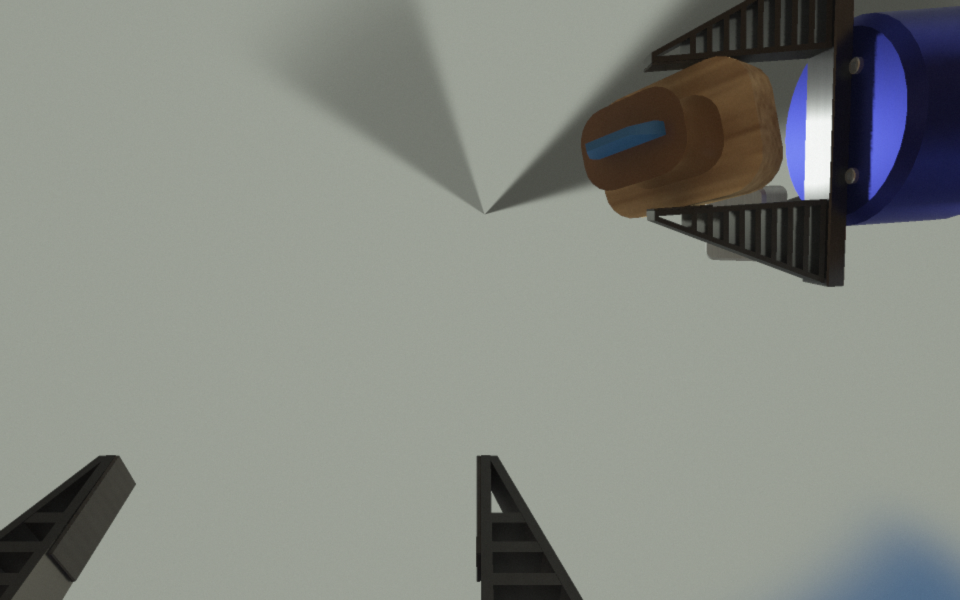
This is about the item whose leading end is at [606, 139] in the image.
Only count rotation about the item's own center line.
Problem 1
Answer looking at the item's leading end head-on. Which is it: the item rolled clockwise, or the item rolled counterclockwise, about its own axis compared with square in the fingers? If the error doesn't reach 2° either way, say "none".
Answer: counterclockwise
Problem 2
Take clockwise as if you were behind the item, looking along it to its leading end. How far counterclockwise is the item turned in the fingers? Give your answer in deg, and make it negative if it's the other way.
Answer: -10.2
